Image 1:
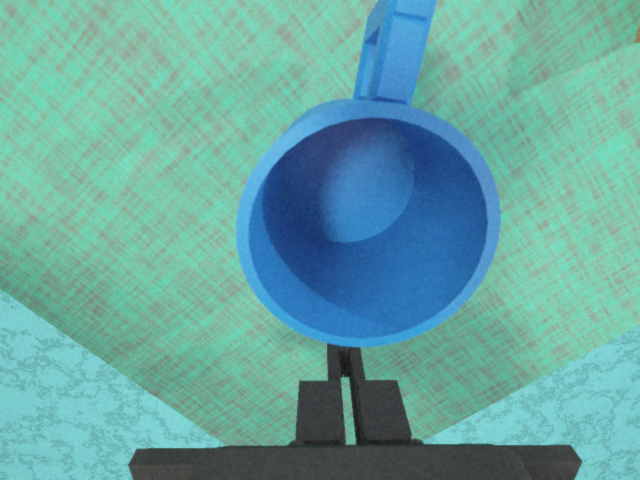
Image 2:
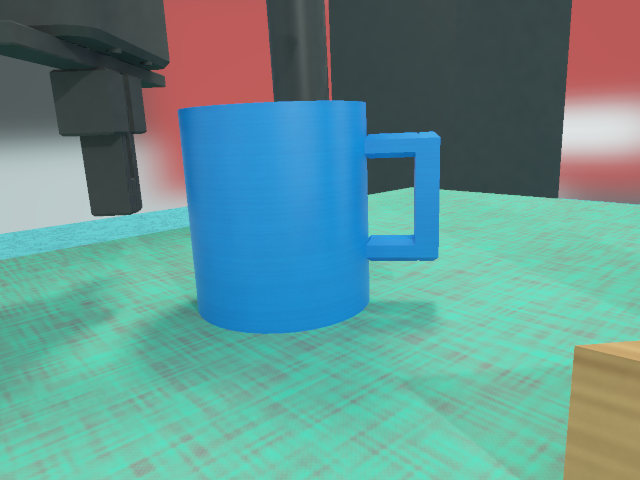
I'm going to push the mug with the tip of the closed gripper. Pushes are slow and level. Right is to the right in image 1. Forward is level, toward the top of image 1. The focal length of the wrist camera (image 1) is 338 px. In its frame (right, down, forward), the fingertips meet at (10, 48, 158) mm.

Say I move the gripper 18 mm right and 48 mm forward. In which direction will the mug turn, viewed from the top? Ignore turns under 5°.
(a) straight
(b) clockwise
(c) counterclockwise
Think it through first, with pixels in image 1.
The push goes from (341, 341) to (388, 248).
In image 1, it goes mostly up.
The center of mass is at (355, 182). Projected to the push's height, it's at (356, 186).
The push's line passes right of the center of mass.
Pushing up, right of the center of mass, turns it counterclockwise.
Answer: c

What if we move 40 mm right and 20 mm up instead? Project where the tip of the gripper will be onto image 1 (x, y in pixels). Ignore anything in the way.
(440, 374)
